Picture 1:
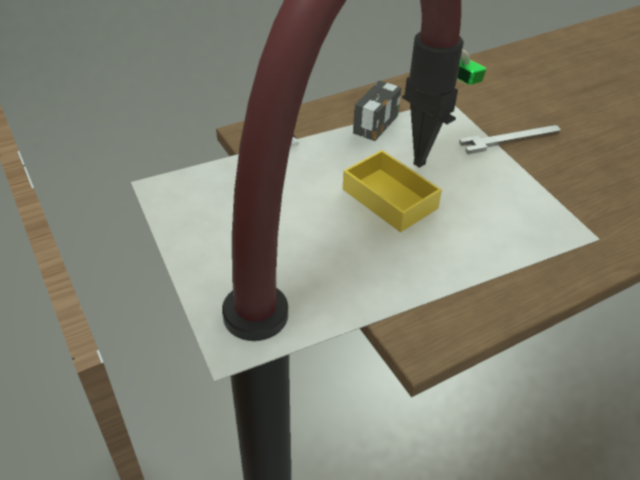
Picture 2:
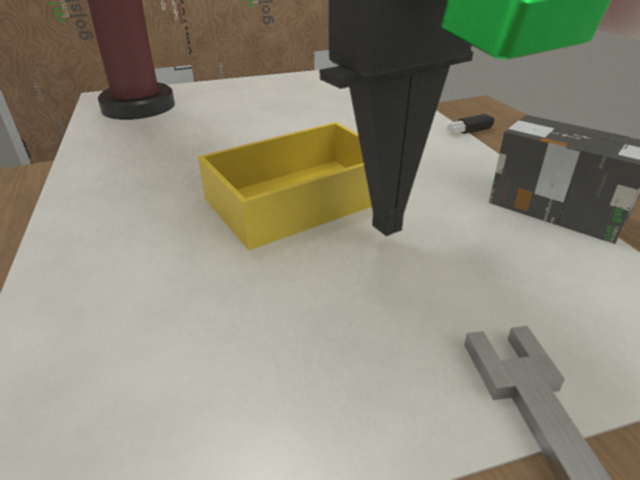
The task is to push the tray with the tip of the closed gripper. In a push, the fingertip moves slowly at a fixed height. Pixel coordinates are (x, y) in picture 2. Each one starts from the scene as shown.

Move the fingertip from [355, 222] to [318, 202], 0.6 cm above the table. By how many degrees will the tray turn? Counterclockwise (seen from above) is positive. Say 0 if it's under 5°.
0

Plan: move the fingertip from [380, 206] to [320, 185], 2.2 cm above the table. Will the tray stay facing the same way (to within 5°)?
Yes

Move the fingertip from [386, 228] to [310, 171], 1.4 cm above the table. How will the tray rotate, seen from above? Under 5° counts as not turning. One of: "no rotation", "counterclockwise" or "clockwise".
counterclockwise

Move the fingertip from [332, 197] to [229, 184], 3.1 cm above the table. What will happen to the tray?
It slides, and turns clockwise by about 30° (seen from above).

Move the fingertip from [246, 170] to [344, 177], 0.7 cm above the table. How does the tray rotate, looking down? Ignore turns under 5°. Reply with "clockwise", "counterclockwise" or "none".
clockwise

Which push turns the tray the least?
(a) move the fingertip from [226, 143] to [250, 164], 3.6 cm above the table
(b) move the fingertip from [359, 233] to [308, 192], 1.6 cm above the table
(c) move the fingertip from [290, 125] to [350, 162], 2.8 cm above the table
(b)

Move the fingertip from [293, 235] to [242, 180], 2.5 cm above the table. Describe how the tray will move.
It slides, and turns clockwise by about 35° (seen from above).

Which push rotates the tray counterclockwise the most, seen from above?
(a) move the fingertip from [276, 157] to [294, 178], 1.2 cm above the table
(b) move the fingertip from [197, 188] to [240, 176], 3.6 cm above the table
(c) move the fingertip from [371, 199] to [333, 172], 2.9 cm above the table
(c)
